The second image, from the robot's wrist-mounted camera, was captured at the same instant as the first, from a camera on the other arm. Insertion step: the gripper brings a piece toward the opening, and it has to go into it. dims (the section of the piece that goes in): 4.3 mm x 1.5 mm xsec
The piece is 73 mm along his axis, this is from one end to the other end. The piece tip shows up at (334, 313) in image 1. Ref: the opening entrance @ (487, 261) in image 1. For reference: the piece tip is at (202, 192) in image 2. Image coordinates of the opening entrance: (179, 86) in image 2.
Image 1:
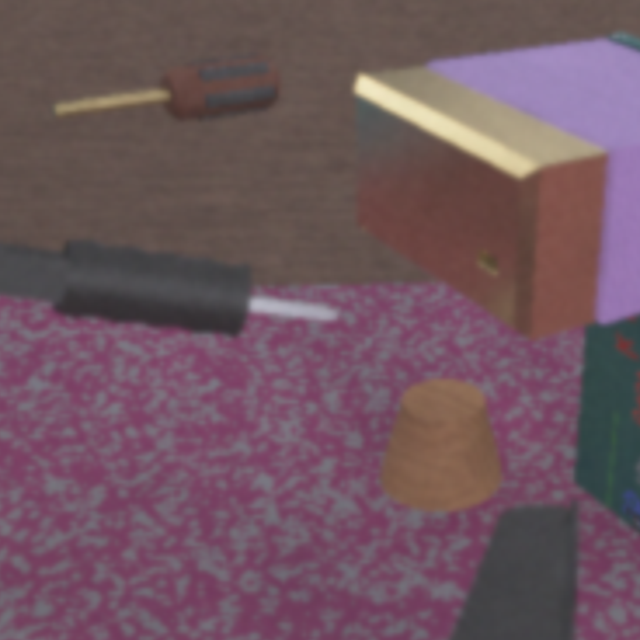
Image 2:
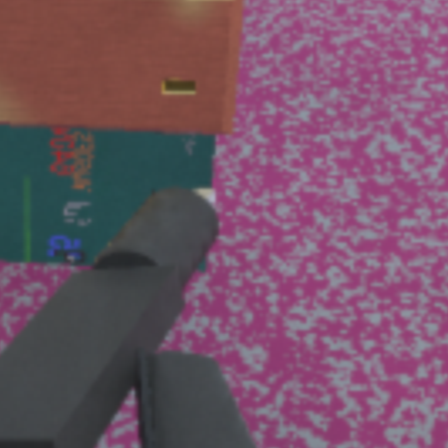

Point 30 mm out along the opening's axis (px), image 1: (299, 309)
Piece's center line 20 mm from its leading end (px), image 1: (179, 292)
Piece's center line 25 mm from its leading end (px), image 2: (150, 259)
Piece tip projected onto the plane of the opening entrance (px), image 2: (198, 89)
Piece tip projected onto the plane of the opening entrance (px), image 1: (498, 270)
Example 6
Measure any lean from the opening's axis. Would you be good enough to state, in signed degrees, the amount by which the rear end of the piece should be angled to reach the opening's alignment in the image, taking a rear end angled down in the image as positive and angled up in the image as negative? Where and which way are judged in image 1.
+21.9°
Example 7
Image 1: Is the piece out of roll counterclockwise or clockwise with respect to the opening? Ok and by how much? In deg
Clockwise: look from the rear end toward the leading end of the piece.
Unclear from this view: somewhere between 8.0° counterclockwise and 37.0° counterclockwise. I'd look again from closer, or from another side.
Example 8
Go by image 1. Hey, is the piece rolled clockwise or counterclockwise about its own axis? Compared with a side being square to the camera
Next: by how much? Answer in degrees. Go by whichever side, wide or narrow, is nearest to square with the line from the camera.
Hard to tell from this view: somewhere between 43.0° clockwise and 7.0° counterclockwise. I'd look again from closer, or from another side.
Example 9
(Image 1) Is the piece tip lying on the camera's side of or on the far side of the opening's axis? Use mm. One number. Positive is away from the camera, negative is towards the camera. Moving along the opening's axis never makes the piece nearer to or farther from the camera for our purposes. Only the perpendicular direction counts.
-2
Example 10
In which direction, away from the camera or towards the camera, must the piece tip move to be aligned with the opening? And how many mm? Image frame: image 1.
2 mm away
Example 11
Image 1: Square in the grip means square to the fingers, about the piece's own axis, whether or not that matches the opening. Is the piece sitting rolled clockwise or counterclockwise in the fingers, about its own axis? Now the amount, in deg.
Can't tell exactly from this view: probably between 13.0° clockwise and 16.0° counterclockwise. I'd look again from closer, or from another side.
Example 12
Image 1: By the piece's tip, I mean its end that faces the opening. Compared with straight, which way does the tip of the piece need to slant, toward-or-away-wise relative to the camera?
Away from the camera
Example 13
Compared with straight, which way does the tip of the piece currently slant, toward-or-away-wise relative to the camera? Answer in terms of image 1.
Toward the camera
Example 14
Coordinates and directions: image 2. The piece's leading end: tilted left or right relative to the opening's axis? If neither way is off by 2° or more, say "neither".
Right
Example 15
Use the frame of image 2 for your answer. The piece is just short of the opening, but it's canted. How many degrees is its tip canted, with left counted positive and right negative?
-14.9°
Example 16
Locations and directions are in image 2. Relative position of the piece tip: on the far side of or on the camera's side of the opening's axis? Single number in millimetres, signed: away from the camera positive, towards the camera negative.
+1
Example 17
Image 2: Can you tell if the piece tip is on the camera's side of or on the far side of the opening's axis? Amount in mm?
1 mm to the far side
